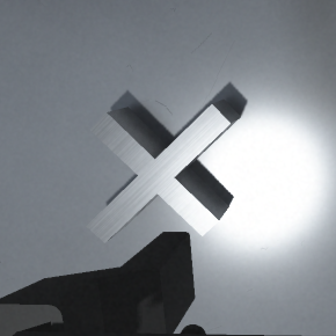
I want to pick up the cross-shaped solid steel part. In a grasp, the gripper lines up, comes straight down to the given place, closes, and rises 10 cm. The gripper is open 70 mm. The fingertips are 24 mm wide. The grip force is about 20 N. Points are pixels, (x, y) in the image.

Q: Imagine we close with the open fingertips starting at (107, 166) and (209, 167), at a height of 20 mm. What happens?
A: It's held firmly, and lifts cleanly.
